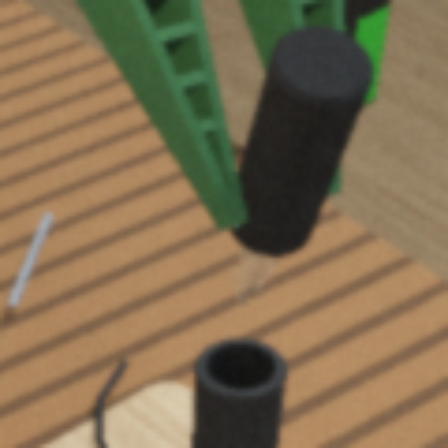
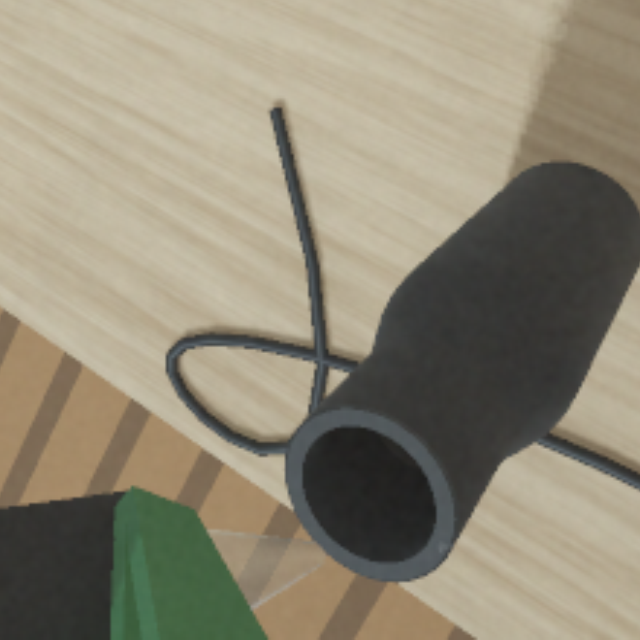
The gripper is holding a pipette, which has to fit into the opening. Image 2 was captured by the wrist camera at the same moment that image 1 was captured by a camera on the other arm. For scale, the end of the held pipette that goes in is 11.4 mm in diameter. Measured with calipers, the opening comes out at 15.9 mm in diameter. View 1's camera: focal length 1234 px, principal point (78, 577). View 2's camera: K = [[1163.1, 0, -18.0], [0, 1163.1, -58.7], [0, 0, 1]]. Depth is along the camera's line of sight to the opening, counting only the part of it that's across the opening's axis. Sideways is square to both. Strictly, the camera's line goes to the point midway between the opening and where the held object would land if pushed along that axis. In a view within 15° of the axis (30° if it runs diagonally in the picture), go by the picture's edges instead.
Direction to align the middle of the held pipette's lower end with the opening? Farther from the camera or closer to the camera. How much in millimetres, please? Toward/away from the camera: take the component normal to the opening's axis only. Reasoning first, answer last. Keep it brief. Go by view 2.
View 2: tip at (316, 553), opening at (366, 494)
View 1: tip at (242, 302), opening at (240, 366)
Let g be the gap along the axis, d the offset away from view 2's camera, and s the offset to the right in view 2
s ≈ -0.4 mm
In view 2 it looks 8.2 mm out along the axis: 0.51 g + 0.86 d = 8.2
In view 1 it looks 13.2 mm out along the axis: 0.77 g + 0.38 d + 0.51 s = 13.2
Solving: g = 18.0 mm, d = -1.1 mm
Final answer: farther, 1.1 mm

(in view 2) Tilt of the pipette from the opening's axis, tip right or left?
right

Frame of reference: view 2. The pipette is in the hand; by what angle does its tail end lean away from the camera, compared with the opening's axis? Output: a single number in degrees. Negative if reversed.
-4

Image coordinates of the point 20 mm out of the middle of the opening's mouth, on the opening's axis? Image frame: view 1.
(246, 291)

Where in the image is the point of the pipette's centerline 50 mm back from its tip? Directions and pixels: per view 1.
(298, 135)

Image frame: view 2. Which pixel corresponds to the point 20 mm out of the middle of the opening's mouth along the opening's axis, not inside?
(306, 573)

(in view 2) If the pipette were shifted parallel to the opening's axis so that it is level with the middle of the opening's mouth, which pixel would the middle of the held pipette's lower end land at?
(369, 484)

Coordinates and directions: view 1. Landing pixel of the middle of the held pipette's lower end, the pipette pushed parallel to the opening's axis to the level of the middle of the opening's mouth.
(237, 369)
